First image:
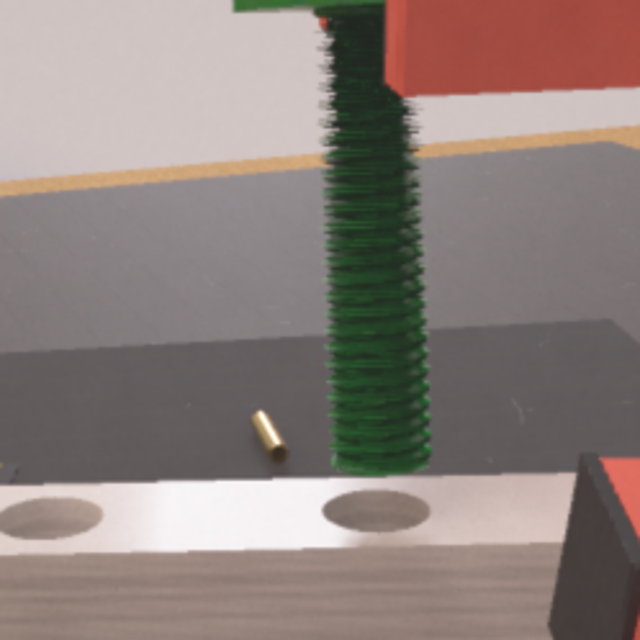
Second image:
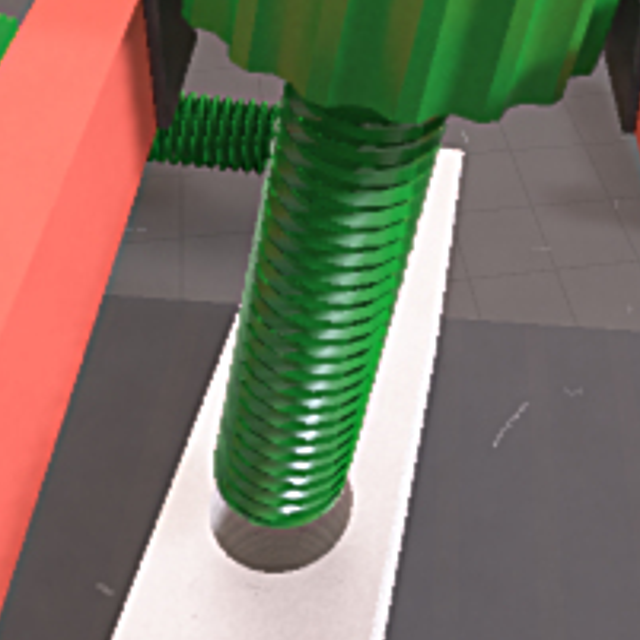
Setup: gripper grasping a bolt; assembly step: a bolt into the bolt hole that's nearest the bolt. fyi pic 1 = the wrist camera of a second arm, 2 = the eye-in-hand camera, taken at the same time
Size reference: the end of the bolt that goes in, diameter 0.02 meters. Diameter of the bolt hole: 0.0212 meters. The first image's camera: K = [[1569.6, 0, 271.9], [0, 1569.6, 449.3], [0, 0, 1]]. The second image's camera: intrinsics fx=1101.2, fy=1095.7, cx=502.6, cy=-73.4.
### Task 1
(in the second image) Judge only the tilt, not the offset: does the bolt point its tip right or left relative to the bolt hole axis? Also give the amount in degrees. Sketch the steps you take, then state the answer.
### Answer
Tip at [280, 467]
50 mm back along its center line: [339, 214]
If it were straight, that would be at [292, 213]
The difference has a component of 47.9 px right
At about 8.2 px/mm, that's 47.9 / 8.2 = 5.8 mm
Its back end leans asin(5.8 / 50) = 7° that way, so its tip points left
Final answer: Left, 7 degrees
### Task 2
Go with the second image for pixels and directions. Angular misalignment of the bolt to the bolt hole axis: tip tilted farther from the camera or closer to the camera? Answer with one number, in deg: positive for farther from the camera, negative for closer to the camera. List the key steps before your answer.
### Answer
If it were straight, the bolt would be seen about 34° from end-on
It's seen about 35° from end-on
Its back end leans 35 - 34 = 1° farther from the camera, so its tip points closer to the camera
Final answer: -1
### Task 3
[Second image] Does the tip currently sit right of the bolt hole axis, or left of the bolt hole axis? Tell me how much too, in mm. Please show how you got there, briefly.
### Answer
Tip at [280, 467], bolt hole at [281, 502]
Gap along the axis ≈ 9.7 mm
Pushed straight in, it lands at [279, 508]
Its miss has a component of 2.6 px left
Scale that way ≈ 6.82 px/mm
Offset = 2.6 / 6.82 = 0.4 mm
Final answer: Left, 0.4 mm
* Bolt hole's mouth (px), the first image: [376, 510]
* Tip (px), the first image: [381, 464]
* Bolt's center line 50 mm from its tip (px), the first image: [372, 202]
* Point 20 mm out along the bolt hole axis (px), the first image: [376, 413]
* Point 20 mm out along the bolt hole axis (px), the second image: [285, 416]
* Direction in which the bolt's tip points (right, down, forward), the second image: [-0.24, 0.86, 0.46]
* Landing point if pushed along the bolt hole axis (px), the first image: [380, 510]
